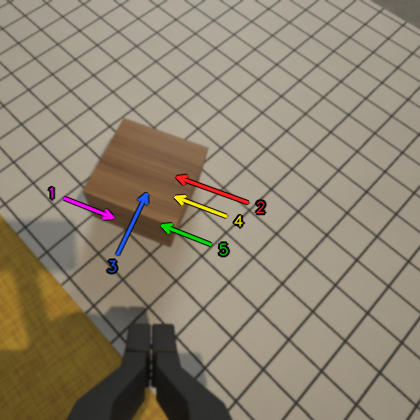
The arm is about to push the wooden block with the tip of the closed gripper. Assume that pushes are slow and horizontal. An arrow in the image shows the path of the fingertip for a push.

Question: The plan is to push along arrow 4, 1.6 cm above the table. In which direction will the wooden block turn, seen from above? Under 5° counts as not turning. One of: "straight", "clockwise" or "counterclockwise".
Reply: straight

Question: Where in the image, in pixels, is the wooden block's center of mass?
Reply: (147, 184)

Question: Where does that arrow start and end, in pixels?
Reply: From (225, 216) to (176, 197)
